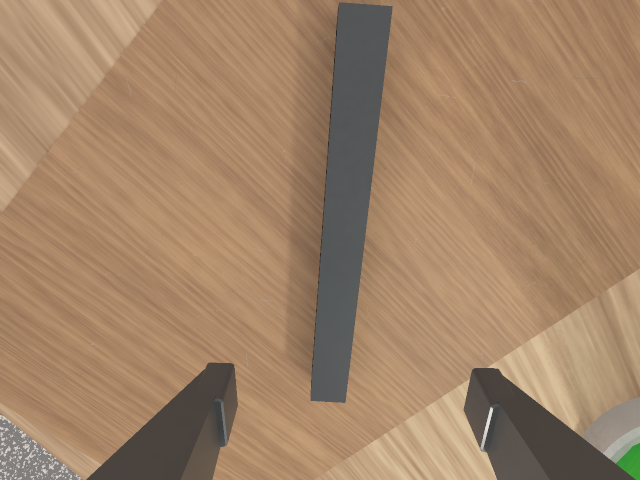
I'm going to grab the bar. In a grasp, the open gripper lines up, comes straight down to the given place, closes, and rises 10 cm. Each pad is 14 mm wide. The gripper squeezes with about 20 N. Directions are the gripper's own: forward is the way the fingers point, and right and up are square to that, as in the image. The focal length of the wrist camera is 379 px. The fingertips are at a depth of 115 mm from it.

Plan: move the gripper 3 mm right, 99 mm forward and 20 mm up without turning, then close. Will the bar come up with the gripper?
Yes.
